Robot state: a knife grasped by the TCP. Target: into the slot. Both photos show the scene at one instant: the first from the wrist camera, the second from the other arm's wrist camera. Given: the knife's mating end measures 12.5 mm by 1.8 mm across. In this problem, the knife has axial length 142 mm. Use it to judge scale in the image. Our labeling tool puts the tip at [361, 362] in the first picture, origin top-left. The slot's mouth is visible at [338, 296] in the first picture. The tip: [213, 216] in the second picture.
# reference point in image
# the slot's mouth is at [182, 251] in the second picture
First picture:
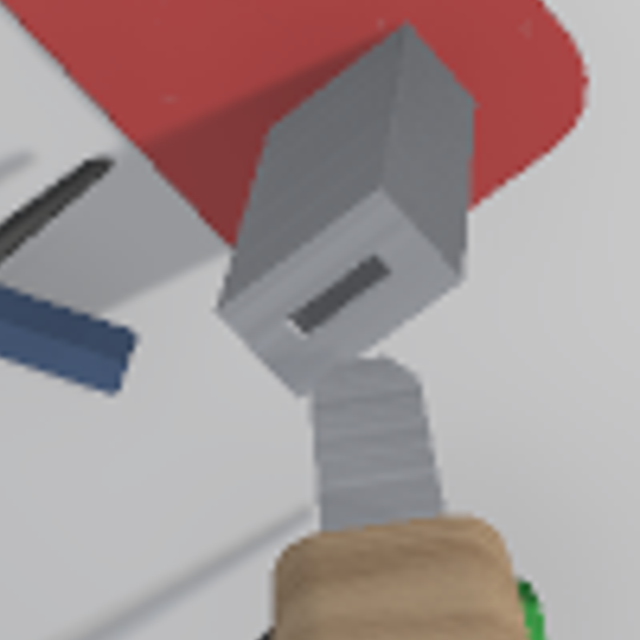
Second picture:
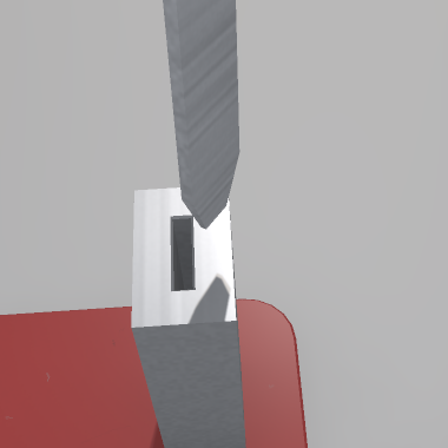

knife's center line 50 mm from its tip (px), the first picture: [389, 568]
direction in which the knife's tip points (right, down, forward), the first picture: [-0.09, -0.37, 0.92]
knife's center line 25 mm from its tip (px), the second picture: [205, 72]
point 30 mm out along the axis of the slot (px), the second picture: [160, 113]
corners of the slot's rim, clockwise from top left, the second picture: [172, 217], [190, 216], [192, 287], [173, 289]
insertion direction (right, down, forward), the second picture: [0.00, 0.57, 0.82]
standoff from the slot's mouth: 8.7 mm
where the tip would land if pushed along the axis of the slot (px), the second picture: [217, 250]
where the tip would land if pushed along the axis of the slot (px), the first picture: [366, 329]
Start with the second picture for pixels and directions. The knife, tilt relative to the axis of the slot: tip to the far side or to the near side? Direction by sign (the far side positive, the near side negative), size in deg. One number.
-8
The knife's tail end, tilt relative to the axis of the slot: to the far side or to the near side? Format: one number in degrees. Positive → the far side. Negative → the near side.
8
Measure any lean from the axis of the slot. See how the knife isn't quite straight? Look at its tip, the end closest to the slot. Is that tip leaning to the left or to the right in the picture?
Left
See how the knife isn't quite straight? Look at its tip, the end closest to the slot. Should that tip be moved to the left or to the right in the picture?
Right
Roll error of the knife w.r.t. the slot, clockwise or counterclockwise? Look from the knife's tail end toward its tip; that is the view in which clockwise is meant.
clockwise
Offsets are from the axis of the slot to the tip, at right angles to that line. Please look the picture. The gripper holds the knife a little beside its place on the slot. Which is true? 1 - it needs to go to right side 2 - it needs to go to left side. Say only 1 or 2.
2
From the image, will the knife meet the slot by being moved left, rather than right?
Yes
